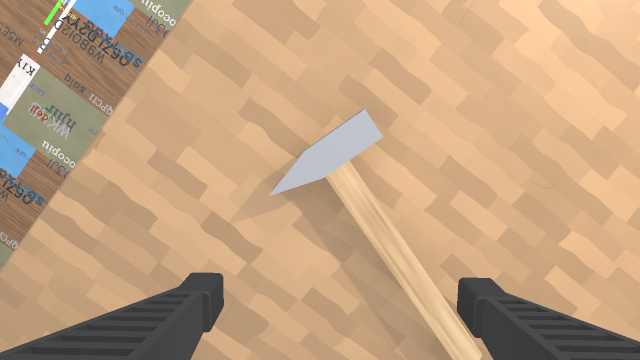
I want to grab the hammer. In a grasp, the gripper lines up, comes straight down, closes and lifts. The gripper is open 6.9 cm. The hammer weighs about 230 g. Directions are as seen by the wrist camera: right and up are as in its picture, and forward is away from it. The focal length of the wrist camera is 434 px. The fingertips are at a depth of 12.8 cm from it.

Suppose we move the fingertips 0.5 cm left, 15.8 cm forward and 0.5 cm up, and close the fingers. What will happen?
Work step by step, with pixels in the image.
Open fingertips: (268, 221) and (373, 223)
Their height above the table: 0.9 cm
Way in: a finger hits the hammer at (388, 218).
Answer: A finger hits the hammer on the way in.

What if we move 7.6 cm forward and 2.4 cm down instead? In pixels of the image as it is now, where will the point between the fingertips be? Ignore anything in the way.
(332, 301)

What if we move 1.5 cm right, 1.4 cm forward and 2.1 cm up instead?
(383, 218)

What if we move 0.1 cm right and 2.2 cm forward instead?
(339, 276)

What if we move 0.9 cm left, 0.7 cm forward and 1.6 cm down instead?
(310, 339)
